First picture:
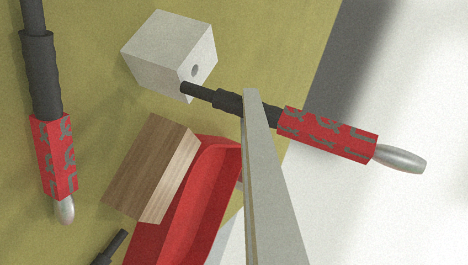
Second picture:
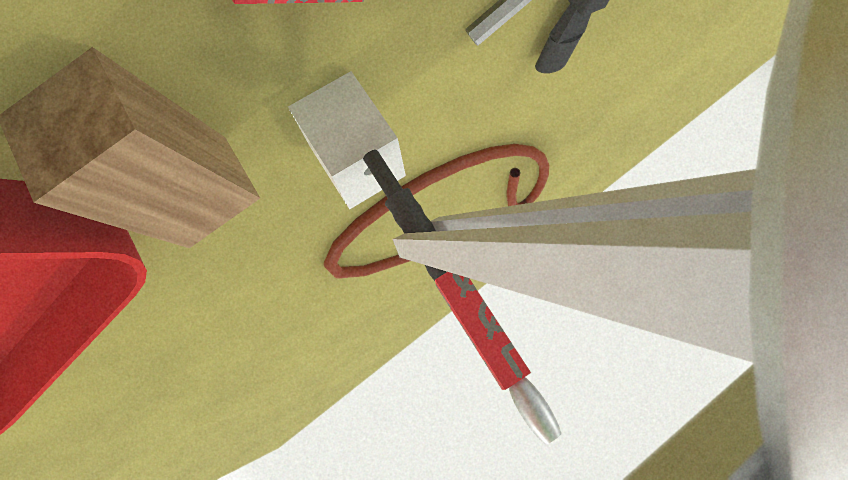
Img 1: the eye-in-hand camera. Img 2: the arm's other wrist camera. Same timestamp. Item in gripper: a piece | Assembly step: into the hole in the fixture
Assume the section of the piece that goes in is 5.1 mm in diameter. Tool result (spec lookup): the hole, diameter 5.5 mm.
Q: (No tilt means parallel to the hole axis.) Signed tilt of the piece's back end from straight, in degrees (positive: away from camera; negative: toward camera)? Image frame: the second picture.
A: +2°

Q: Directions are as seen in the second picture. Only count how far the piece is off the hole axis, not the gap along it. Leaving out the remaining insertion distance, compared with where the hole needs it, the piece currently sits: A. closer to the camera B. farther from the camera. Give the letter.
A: A
